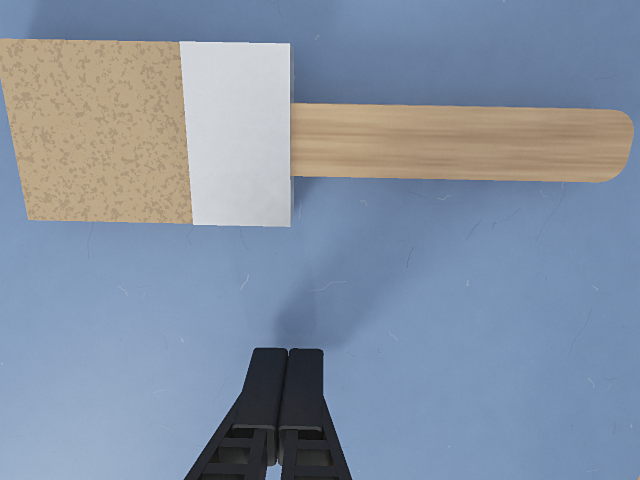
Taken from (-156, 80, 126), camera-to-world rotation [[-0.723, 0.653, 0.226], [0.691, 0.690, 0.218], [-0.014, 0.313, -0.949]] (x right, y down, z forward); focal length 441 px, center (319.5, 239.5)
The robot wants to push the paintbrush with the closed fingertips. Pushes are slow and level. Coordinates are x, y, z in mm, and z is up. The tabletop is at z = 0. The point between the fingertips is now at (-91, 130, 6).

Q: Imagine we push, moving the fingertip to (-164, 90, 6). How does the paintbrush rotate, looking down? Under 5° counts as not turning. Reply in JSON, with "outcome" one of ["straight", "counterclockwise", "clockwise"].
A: {"outcome": "counterclockwise"}
